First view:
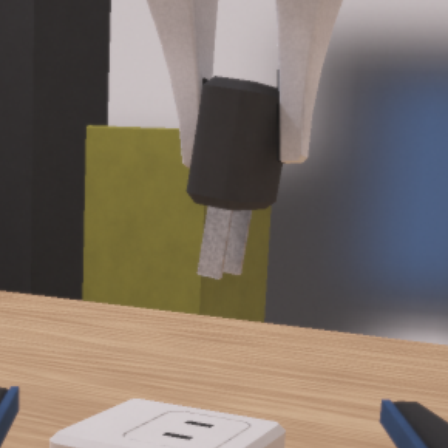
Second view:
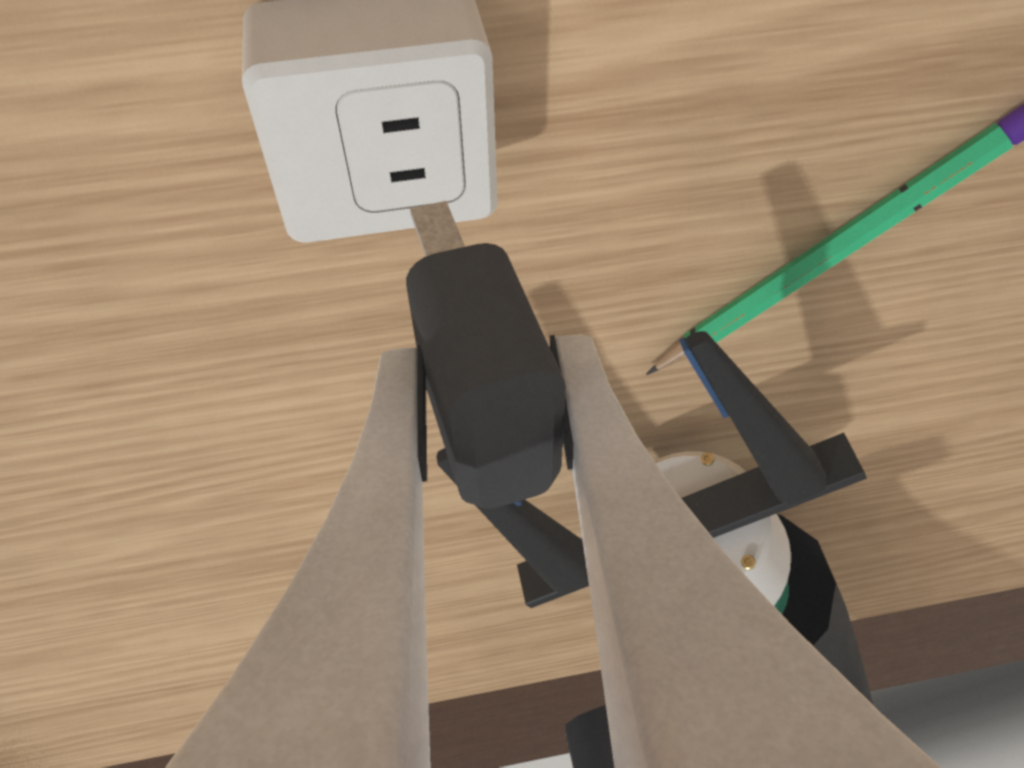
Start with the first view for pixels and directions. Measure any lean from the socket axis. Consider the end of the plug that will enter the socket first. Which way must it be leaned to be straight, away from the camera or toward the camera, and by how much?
Toward the camera, 2°
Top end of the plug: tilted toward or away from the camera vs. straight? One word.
toward
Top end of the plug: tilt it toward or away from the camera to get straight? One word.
away
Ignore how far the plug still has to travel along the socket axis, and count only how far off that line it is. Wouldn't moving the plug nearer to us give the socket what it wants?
Yes
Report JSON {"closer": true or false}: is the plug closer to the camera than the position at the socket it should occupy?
{"closer": false}
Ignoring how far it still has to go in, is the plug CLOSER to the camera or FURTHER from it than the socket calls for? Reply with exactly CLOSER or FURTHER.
FURTHER
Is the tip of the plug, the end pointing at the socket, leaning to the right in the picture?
No
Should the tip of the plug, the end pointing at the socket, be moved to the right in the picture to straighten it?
Yes
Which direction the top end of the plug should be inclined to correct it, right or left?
It should be inclined to the left.
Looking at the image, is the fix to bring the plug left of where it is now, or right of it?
The fix is to bring it left.
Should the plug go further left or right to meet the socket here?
left
